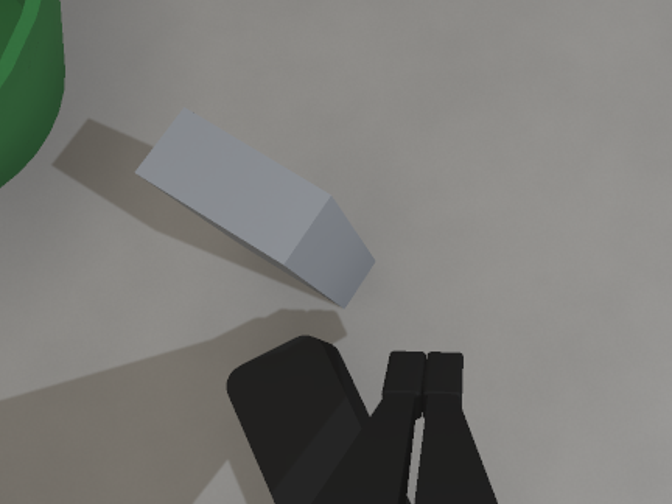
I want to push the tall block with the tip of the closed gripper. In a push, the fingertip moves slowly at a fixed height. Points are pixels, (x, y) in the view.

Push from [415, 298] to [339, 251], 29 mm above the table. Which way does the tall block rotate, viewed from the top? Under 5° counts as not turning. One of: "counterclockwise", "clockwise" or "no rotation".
no rotation
